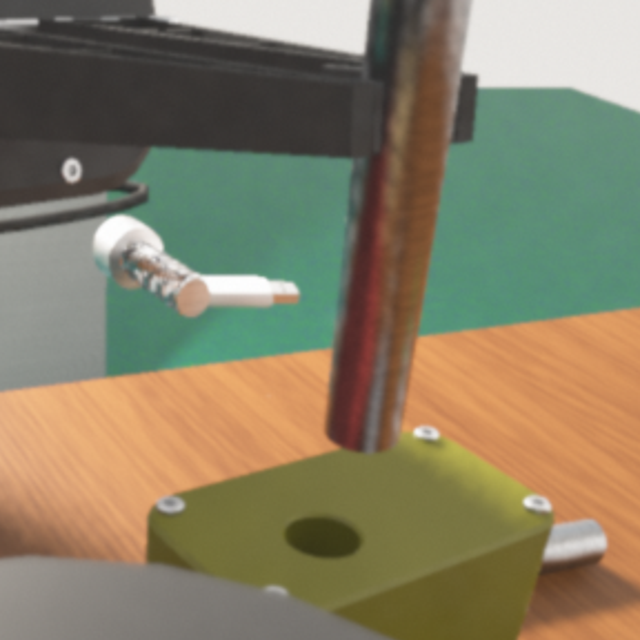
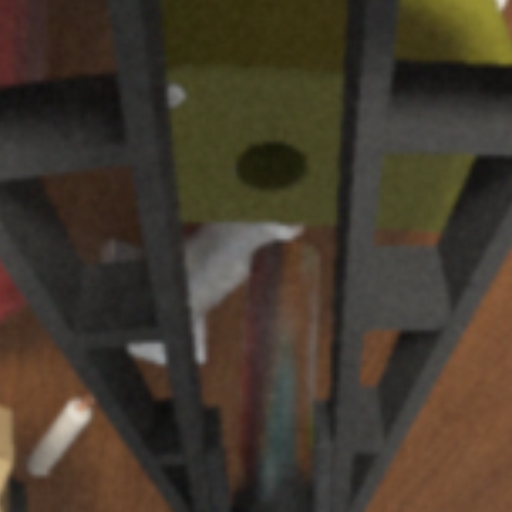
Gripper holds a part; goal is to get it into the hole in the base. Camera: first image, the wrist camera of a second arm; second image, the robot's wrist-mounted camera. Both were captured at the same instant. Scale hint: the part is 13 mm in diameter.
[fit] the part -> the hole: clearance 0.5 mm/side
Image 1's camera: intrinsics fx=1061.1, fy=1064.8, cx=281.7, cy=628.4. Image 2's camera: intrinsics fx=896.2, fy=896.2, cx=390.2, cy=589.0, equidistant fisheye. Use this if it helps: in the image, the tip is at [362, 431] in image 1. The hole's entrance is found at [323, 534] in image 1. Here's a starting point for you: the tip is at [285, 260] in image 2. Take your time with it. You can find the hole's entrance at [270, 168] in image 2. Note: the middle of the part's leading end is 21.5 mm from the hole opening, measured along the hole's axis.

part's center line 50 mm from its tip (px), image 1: [405, 113]
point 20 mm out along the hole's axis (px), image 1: [338, 434]
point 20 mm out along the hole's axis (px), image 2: [274, 243]
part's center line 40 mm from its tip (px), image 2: [274, 453]
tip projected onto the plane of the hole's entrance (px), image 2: [280, 179]
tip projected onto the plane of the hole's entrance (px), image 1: [343, 539]
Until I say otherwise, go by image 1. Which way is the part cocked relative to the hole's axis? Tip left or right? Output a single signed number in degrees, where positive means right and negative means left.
2
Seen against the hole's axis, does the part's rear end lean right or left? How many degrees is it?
left, 2 deg
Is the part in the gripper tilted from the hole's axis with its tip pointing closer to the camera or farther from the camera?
farther
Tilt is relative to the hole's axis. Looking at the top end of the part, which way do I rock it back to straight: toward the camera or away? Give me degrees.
Away from the camera, 6°
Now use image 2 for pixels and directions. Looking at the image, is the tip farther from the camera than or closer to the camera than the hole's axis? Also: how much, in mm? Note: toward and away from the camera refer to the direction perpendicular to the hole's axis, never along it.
farther, 3.4 mm
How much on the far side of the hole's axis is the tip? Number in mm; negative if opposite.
3.4
